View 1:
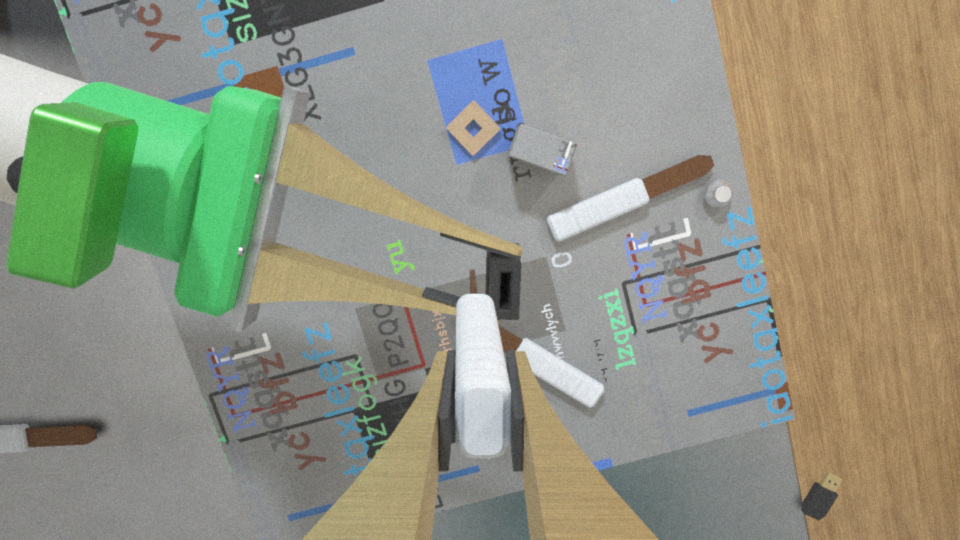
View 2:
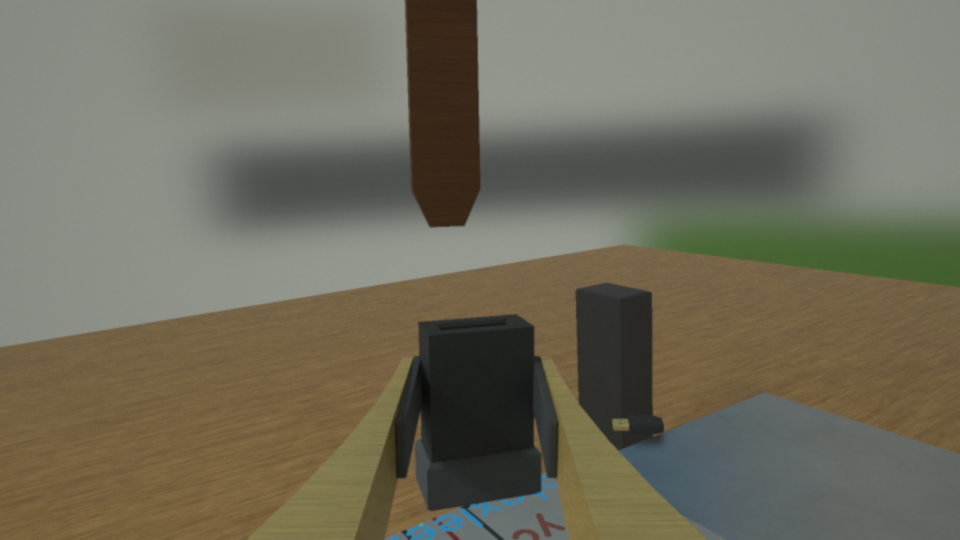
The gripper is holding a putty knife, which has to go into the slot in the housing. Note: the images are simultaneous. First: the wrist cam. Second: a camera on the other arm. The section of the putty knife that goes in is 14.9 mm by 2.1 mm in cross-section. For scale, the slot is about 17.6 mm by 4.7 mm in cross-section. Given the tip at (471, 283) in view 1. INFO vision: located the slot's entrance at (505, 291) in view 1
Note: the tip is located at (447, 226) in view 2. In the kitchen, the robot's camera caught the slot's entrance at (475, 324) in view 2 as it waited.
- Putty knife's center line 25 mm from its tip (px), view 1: (473, 299)
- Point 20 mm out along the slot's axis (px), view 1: (507, 303)
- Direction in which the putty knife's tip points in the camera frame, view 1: [-0.05, -0.22, 0.97]
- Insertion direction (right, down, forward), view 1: [-0.01, -0.22, 0.98]
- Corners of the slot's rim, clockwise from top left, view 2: (439, 324), (505, 319), (511, 323), (443, 329)
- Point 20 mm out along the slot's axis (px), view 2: (474, 245)
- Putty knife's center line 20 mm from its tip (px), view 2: (444, 132)
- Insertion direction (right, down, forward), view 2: [0.01, 0.99, 0.16]
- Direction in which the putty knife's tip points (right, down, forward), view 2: [0.02, 0.99, 0.13]
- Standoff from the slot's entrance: 26.3 mm
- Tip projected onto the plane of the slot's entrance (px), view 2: (449, 343)
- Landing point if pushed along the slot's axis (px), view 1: (472, 268)

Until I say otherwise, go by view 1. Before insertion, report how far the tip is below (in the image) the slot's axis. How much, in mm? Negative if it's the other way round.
-10.6

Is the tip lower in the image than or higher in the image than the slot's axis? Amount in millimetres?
10.6 mm higher

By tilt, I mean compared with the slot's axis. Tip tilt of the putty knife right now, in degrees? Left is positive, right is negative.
+2°

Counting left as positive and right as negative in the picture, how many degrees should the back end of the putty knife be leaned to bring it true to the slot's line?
2°

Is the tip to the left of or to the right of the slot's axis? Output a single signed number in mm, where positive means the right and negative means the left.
-14.7

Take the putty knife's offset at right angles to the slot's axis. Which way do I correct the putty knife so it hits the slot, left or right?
right

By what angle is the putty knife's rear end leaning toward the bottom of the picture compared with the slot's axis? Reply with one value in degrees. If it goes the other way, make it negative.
0
